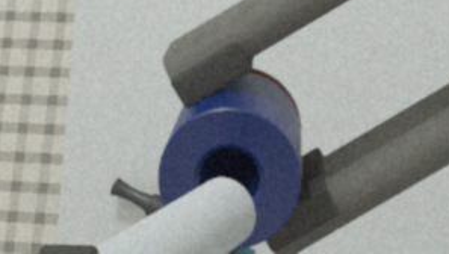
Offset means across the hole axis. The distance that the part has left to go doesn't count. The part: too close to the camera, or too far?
Too close

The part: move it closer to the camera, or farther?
Farther

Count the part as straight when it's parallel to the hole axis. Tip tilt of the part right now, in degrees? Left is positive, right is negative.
-23°

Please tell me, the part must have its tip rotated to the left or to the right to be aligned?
To the left.

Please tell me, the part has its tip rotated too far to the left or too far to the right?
Too far to the right.
